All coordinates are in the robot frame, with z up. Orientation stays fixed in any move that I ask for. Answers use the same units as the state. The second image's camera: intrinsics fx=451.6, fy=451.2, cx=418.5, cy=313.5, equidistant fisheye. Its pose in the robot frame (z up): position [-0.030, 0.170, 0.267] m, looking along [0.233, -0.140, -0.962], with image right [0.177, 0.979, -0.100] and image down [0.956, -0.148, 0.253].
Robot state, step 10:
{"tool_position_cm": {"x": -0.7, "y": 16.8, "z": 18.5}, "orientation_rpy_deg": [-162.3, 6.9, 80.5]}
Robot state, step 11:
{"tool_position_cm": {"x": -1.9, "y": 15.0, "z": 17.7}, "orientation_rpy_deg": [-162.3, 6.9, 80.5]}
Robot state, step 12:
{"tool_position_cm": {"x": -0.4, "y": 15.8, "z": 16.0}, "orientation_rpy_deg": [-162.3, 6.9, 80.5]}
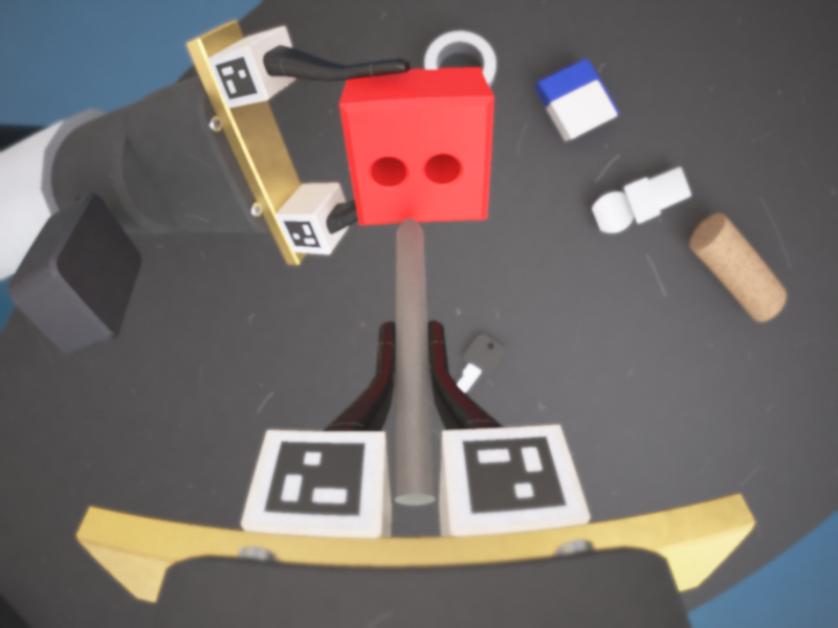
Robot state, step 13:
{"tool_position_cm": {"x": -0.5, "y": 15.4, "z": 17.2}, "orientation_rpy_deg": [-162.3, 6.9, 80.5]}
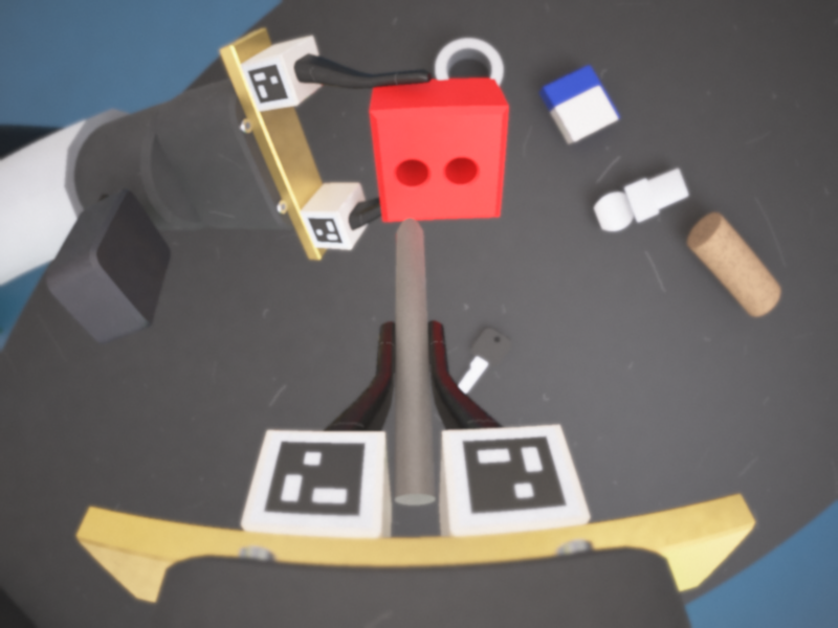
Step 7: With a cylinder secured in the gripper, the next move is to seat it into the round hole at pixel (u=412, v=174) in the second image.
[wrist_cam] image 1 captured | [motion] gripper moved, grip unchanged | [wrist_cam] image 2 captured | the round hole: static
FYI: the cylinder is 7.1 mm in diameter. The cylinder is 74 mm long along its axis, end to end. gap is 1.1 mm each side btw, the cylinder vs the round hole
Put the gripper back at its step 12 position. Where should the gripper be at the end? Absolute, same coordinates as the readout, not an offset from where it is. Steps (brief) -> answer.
Now at {"x": -0.5, "y": 15.4, "z": 17.2}
Move by {"x": 0.1, "y": 0.4, "z": -1.2}
x: -0.5 + 0.1 = -0.4
y: 15.4 + 0.4 = 15.8
z: 17.2 - 1.2 = 16.0
=> {"x": -0.4, "y": 15.8, "z": 16.0}
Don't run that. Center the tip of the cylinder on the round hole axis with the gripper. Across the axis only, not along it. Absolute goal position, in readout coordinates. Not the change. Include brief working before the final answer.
Now at {"x": -0.5, "y": 15.4, "z": 17.2}
Move by {"x": -0.7, "y": 0.3, "z": 0.5}
x: -0.5 - 0.7 = -1.2
y: 15.4 + 0.3 = 15.7
z: 17.2 + 0.5 = 17.7
=> {"x": -1.2, "y": 15.7, "z": 17.7}
